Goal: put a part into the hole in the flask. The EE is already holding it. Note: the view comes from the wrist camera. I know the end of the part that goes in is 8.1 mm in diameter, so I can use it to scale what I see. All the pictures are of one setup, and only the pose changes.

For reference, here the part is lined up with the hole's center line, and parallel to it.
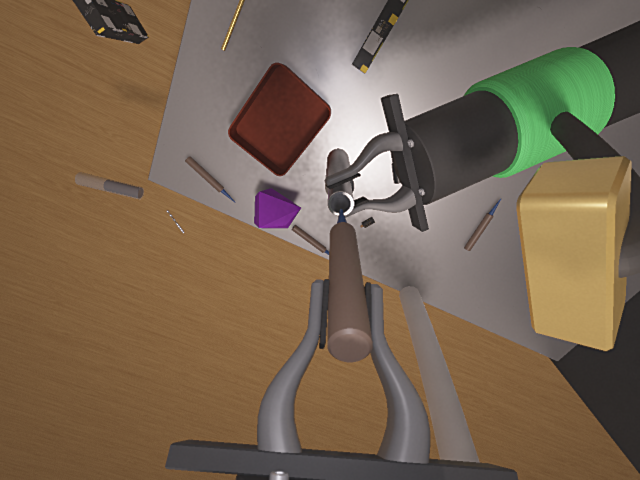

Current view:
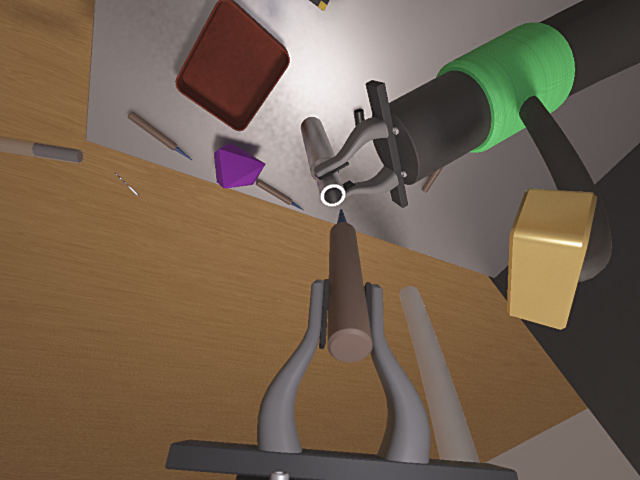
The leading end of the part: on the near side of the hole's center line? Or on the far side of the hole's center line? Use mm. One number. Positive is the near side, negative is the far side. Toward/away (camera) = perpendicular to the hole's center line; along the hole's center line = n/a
2.6
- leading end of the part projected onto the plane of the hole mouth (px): [335, 191]
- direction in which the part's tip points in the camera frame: [0.04, -0.45, 0.89]
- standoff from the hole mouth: 22.1 mm

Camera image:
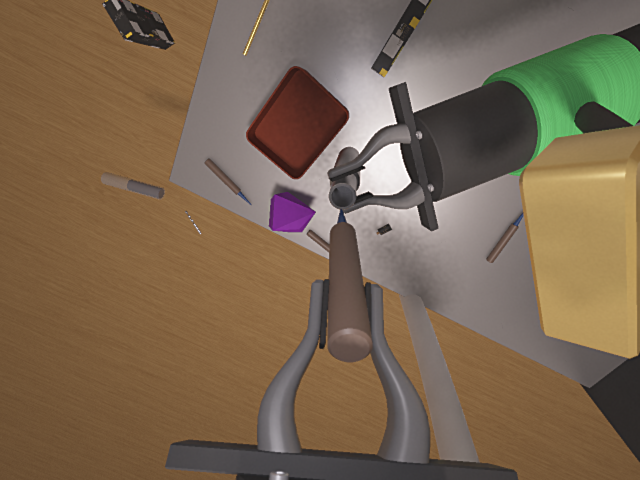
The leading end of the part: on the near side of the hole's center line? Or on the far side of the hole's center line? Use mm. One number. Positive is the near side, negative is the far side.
-7.3
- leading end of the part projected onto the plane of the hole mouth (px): [341, 208]
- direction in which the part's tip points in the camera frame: [0.04, -0.45, 0.89]
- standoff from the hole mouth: 3.5 mm

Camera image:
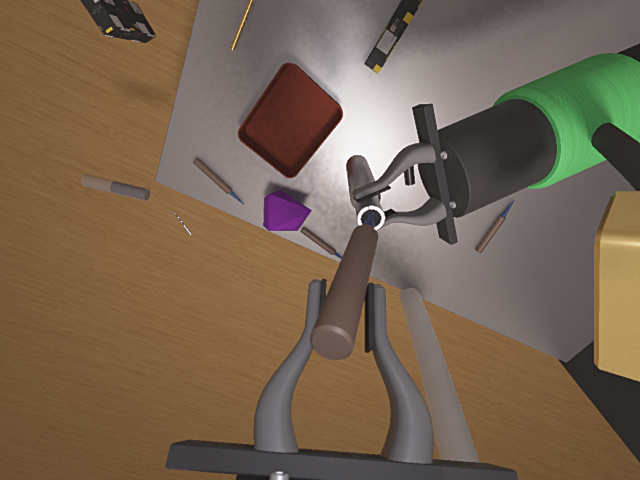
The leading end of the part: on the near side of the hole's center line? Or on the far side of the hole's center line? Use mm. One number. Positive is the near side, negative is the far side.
4.1
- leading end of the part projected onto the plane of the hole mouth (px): [372, 212]
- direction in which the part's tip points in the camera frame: [0.25, -0.43, 0.87]
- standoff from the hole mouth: 1.6 mm

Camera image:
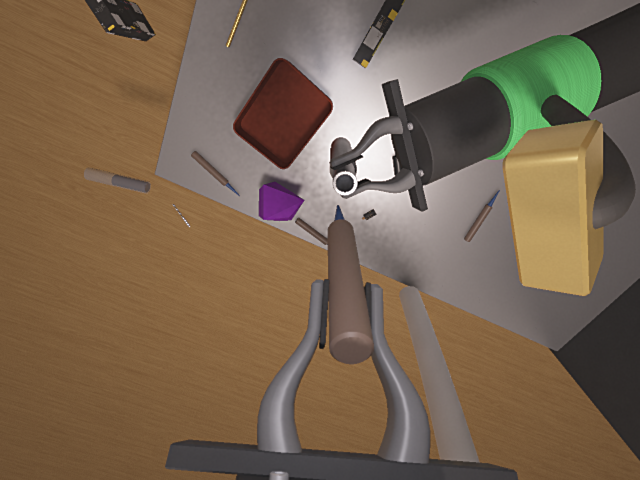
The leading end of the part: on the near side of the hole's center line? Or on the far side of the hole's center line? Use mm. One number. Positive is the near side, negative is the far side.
-4.4
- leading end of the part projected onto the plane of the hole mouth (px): [337, 190]
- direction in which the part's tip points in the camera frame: [0.01, -0.48, 0.88]
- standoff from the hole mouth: 30.0 mm

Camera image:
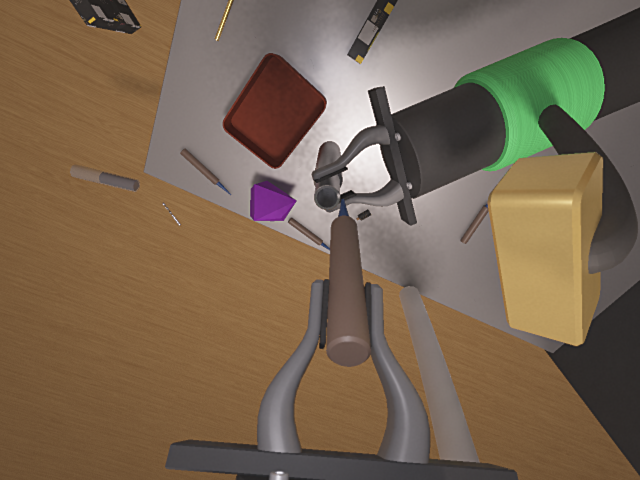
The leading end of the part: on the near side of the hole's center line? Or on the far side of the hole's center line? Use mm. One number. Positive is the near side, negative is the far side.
3.1
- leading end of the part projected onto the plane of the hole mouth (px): [342, 193]
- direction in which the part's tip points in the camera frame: [0.05, -0.52, 0.85]
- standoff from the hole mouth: 11.9 mm
